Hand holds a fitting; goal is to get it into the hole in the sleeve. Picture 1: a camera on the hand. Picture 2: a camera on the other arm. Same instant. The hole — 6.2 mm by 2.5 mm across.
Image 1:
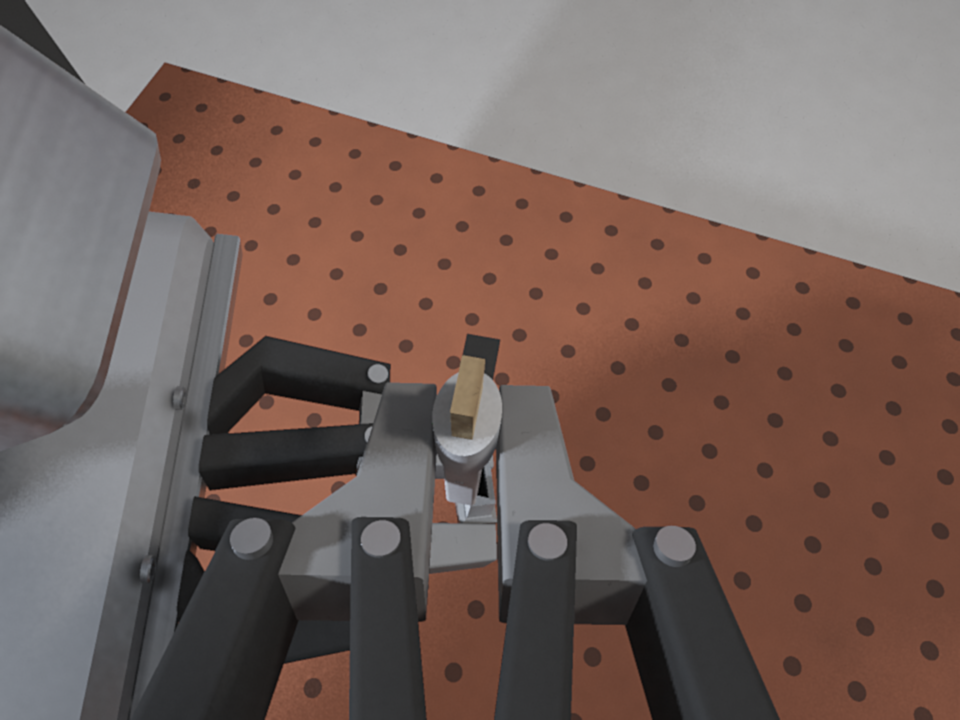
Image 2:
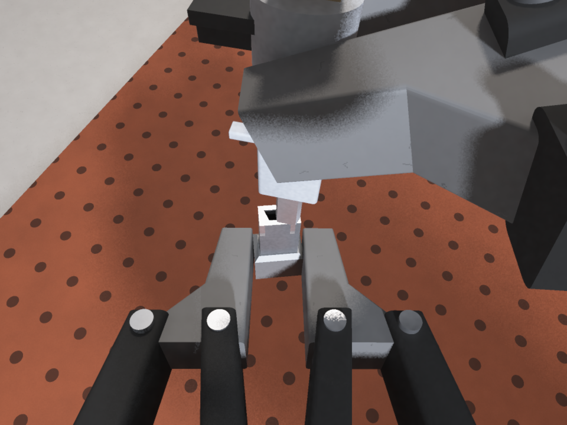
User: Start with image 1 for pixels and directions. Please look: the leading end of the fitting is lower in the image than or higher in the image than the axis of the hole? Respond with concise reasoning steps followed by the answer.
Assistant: Tip at [465, 488], hole at [480, 483]
Gap along the axis ≈ 2.4 mm
Pushed straight in, it lands at [464, 491]
Its miss has a component of 8.0 px toward the bottom of the picture
Scale that way ≈ 4.76 px/mm
Offset = 8.0 / 4.76 = 1.7 mm
Answer: lower

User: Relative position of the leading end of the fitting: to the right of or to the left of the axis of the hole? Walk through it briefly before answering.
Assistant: Tip at [465, 488], hole at [480, 483]
Gap along the axis ≈ 2.4 mm
Pushed straight in, it lands at [464, 491]
Its miss has a component of 15.1 px left
Scale that way ≈ 4.79 px/mm
Offset = 15.1 / 4.79 = 3.2 mm
Answer: left

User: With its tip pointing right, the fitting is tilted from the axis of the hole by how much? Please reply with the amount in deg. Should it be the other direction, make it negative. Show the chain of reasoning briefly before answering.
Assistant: Tip at [465, 488]
50 mm back along its center line: [467, 404]
If it were straight, that would be at [486, 403]
The difference has a component of 19.2 px left
At about 7.49 px/mm, that's 19.2 / 7.49 = 2.6 mm
Its back end leans asin(2.6 / 50) = 3° that way, so its tip points right
Answer: 3

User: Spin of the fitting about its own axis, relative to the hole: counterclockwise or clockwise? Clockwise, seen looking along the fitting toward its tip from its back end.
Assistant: clockwise

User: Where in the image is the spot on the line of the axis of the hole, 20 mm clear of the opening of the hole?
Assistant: [488, 457]

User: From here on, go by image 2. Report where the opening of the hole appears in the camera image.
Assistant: [279, 214]

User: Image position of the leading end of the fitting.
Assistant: [286, 220]

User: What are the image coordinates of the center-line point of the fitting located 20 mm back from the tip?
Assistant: [292, 157]

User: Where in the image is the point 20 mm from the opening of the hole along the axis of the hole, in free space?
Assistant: [281, 149]

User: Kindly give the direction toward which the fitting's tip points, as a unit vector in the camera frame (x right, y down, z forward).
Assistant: [-0.04, 0.54, 0.84]

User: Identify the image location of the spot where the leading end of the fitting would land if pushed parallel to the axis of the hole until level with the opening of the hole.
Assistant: [286, 226]
